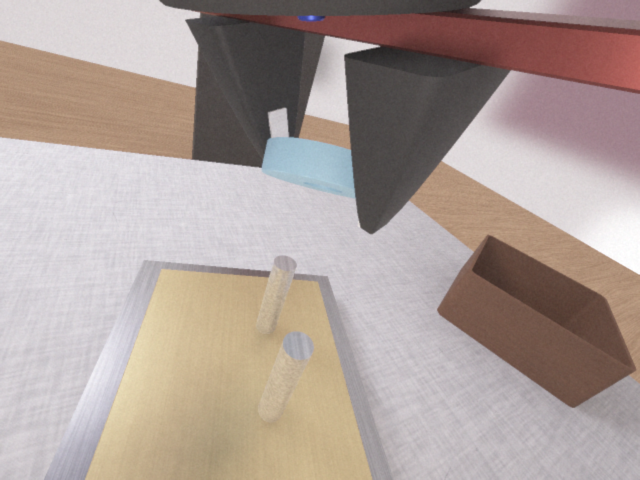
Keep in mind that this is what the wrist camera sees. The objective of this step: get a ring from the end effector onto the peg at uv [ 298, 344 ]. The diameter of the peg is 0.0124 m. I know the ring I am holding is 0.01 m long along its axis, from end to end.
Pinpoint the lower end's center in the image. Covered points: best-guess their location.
(322, 187)
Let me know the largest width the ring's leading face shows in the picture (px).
126
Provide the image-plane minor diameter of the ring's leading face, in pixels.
11
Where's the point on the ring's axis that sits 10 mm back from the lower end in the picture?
(329, 160)
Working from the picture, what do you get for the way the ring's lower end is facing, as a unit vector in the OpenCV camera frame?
[-0.24, 0.97, 0.11]
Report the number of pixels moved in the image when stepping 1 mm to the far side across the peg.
2.2
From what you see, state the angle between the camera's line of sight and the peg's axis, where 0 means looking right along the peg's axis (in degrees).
37
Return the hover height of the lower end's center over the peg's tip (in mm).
53.5
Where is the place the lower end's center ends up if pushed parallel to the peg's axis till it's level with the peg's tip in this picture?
(288, 289)
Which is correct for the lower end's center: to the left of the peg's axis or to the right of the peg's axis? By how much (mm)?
12.5 mm left
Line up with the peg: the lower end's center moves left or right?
Right
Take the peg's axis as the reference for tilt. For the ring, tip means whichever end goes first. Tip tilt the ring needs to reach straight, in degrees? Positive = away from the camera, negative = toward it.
+26°
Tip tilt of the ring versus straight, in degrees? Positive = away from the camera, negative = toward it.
-26°
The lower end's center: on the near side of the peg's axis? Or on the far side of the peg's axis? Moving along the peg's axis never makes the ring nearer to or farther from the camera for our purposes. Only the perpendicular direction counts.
Far side
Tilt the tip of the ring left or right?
Left
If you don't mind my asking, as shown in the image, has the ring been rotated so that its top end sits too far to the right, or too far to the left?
Its top end sits 7° too far to the left.
